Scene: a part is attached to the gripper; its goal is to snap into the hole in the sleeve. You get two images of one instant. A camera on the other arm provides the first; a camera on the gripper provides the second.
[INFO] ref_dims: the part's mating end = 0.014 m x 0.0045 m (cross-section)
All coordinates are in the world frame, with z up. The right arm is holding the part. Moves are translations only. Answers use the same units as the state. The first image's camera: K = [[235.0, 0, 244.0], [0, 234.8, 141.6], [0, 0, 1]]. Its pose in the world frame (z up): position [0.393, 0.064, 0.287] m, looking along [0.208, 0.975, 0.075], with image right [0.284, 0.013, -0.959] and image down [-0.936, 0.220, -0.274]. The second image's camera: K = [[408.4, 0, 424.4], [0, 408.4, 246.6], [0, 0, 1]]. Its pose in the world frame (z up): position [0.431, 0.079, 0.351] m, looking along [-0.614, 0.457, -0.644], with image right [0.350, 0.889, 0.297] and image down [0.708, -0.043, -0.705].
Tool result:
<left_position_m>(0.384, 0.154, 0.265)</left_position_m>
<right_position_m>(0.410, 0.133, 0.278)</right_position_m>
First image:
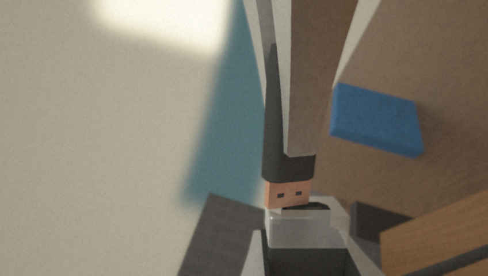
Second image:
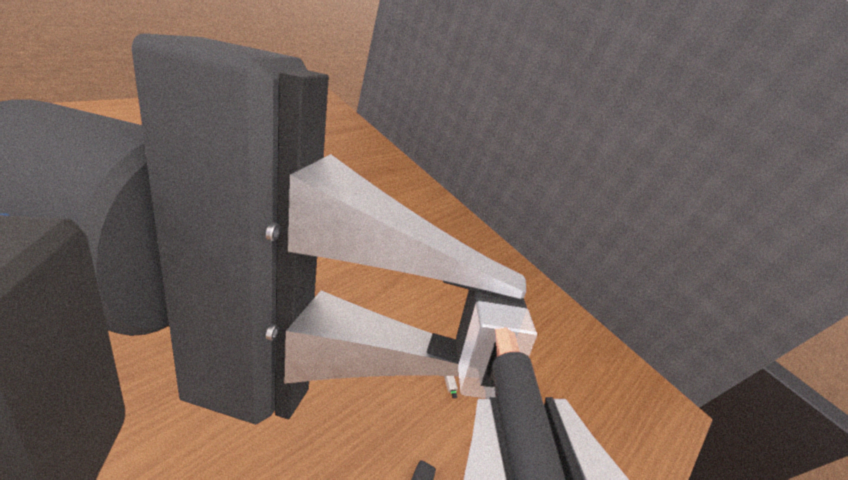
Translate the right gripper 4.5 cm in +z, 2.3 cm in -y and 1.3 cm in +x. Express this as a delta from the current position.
(0.013, -0.023, 0.045)
